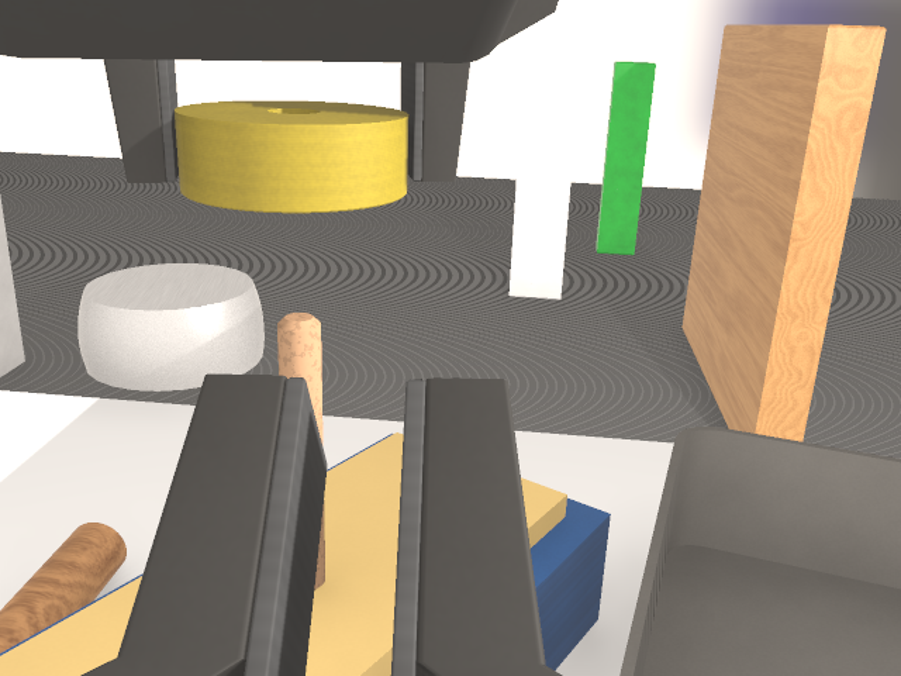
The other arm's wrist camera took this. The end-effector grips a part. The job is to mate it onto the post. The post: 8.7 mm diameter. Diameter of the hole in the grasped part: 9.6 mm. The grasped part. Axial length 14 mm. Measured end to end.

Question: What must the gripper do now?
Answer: It's lined up and straight, so push it straight on.
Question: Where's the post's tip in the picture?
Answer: (298, 316)
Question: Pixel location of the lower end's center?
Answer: (296, 189)
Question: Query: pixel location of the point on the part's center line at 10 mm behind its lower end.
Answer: (294, 136)
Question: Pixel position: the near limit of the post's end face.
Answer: (299, 321)
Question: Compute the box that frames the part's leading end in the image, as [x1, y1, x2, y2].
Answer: [180, 171, 407, 213]
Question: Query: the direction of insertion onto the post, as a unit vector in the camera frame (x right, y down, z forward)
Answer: [-0.04, 0.94, 0.35]
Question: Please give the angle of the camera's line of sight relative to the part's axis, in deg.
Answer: 79
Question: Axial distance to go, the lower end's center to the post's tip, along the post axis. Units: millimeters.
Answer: 25.6 mm
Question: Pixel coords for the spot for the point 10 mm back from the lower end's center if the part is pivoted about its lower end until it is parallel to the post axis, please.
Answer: (294, 136)
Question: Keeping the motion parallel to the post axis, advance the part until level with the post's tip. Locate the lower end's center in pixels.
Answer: (299, 317)
